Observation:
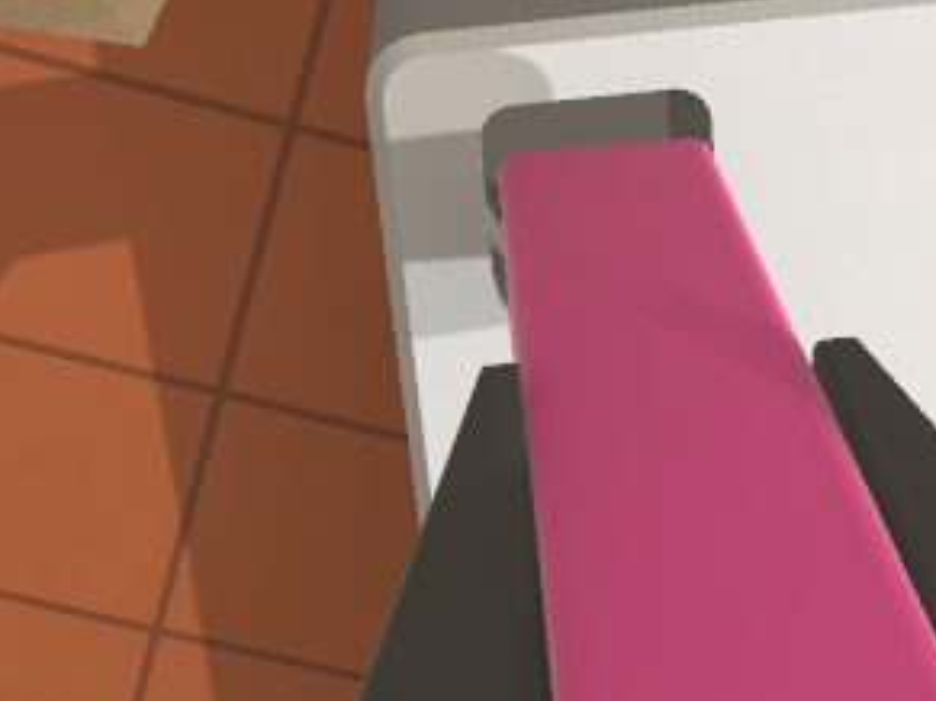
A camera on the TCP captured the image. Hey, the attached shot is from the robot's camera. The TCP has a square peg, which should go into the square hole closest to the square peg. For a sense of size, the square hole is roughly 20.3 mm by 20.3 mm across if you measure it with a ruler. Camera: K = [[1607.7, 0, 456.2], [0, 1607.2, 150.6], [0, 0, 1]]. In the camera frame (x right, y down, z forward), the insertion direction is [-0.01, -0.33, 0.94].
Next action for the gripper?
It's lined up and straight, so slide it straight in.

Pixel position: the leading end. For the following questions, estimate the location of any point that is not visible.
[608, 239]

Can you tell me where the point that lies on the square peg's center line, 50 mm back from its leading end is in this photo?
[701, 603]

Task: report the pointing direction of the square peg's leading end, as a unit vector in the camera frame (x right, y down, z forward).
[-0.01, -0.35, 0.94]

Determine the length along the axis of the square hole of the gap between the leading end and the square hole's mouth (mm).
6 mm

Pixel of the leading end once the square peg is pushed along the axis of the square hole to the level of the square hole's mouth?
[601, 212]

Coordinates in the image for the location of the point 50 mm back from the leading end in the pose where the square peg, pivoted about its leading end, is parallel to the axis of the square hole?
[700, 587]

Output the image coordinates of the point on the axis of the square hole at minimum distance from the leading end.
[608, 233]
